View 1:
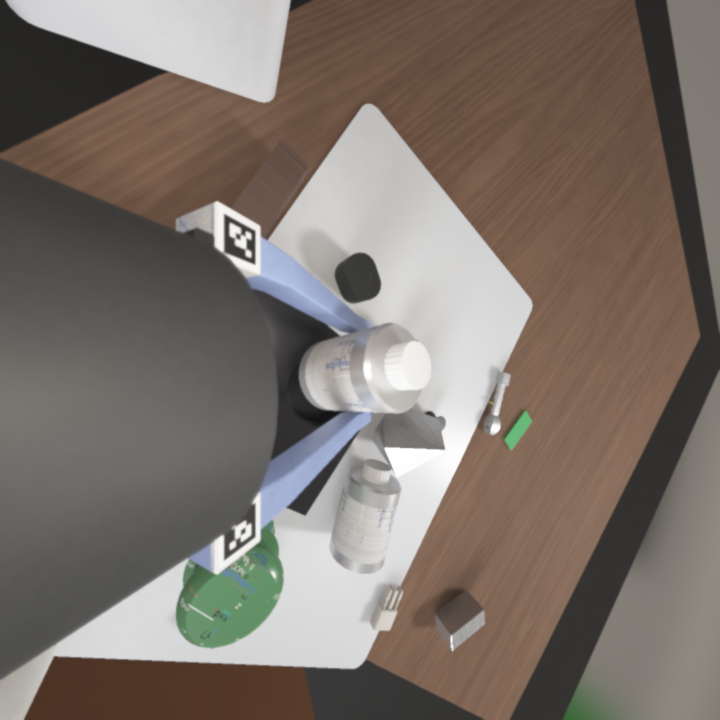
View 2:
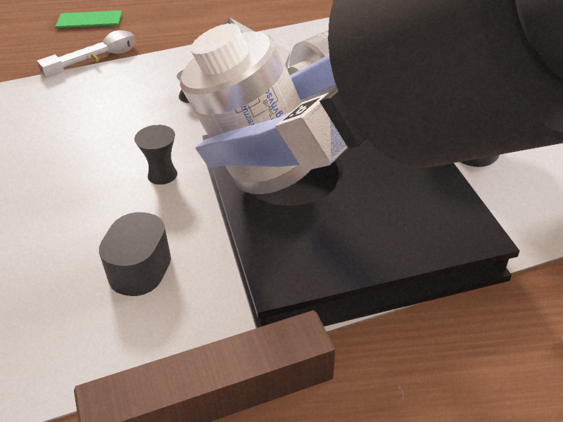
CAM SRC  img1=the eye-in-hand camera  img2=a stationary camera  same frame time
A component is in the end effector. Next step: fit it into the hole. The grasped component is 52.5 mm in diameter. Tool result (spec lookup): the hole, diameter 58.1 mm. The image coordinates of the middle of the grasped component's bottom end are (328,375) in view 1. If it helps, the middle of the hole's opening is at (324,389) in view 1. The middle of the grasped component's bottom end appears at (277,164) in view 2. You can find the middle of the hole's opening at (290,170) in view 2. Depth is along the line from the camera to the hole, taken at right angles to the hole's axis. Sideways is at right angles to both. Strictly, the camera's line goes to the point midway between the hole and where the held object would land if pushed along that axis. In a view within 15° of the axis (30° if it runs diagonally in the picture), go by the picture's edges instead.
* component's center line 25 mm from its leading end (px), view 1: (348,372)
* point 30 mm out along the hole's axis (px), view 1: (337,397)
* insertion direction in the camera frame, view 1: [-0.43, -0.08, 0.90]
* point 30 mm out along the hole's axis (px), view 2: (289,129)
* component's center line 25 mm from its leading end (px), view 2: (260,130)
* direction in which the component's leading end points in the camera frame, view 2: [0.37, 0.70, 0.61]
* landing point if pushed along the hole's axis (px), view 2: (278,184)
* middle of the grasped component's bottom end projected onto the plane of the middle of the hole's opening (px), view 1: (322,372)

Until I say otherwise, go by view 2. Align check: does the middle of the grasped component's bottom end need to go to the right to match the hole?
yes

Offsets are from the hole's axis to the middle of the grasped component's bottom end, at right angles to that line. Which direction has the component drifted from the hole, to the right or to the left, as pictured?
It has drifted to the left.

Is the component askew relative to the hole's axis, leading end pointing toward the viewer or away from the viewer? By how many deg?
3 deg toward

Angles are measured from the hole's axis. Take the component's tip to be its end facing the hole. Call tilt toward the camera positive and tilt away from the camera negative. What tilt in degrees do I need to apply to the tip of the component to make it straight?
-3°

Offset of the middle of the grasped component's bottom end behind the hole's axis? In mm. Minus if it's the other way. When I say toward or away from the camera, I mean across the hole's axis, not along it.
-12.7

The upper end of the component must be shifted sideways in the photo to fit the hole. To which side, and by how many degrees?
Right, 20°
